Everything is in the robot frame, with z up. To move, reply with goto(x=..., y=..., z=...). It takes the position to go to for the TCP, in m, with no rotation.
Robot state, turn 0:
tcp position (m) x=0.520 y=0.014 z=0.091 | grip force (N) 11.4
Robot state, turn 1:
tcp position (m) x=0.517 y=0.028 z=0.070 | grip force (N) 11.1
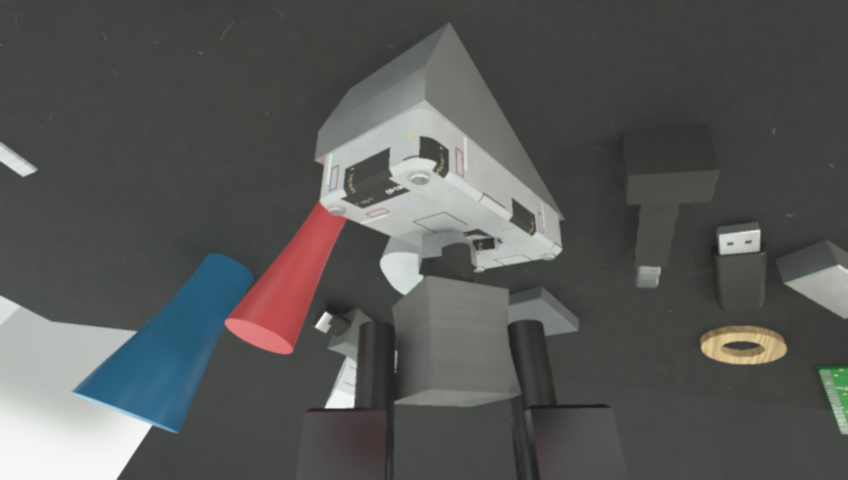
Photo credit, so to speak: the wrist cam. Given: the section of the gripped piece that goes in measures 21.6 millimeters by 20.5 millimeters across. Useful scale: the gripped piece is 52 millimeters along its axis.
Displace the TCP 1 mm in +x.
goto(x=0.518, y=0.028, z=0.070)
